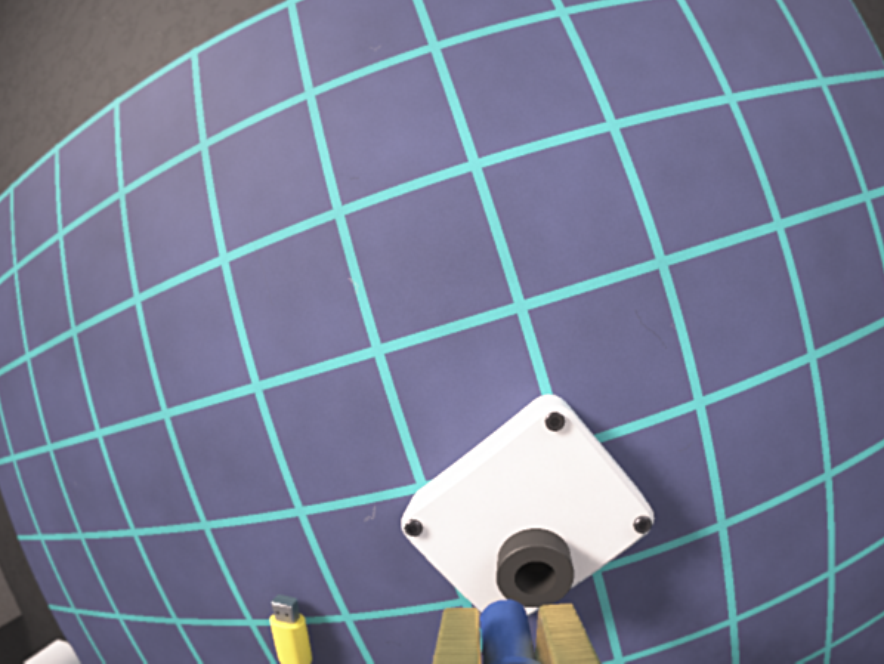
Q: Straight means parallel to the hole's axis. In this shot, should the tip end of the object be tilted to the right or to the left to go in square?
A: It should be tilted to the right.
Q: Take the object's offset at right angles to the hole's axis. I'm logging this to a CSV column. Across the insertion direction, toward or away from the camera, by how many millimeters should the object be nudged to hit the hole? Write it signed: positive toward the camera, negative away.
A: 1
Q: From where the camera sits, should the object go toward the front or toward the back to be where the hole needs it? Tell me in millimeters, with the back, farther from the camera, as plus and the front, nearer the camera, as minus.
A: -1 mm
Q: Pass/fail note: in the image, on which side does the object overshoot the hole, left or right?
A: Left
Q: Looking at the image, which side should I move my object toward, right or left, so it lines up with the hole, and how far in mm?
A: Right, 9 mm
